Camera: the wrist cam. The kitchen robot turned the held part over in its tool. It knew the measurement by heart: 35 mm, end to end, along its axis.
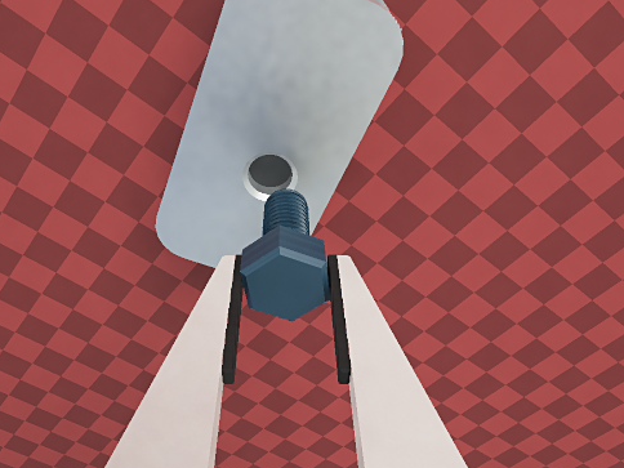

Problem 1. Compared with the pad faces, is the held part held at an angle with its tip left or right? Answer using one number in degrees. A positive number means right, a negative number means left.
0
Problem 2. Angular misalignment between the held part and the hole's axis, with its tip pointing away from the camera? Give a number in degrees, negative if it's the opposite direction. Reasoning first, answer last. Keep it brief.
If it were straight, the held part would be seen about 31° from end-on
It's seen about 31° from end-on
Its back end leans 31 - 31 = 0°
So: 0
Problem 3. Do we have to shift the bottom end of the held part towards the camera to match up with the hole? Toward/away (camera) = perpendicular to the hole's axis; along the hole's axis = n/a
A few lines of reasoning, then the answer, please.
Tip at (286, 207), hole at (270, 177)
Gap along the axis ≈ 10.8 mm
Pushed straight in, it lands at (286, 187)
Its miss has a component of 9.7 px away from the camera
Scale that way ≈ 3.15 px/mm
Offset = 9.7 / 3.15 = 3.1 mm
So: yes
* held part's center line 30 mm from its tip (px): (286, 275)
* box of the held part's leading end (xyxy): [264, 188, 307, 225]
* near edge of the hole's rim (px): (270, 156)
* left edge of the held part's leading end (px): (264, 206)
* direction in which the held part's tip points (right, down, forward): [0.00, -0.60, 0.80]
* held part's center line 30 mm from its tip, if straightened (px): (286, 275)
